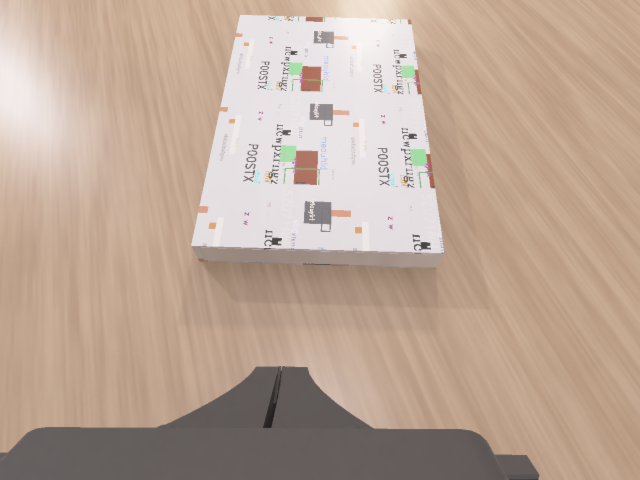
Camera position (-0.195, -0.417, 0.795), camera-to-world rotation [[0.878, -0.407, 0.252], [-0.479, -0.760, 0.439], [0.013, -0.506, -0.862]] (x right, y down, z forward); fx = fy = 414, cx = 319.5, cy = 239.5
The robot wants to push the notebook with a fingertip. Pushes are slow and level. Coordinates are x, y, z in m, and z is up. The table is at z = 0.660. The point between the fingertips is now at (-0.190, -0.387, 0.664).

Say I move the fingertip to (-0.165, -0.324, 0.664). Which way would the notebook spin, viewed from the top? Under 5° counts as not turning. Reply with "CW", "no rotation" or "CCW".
CW
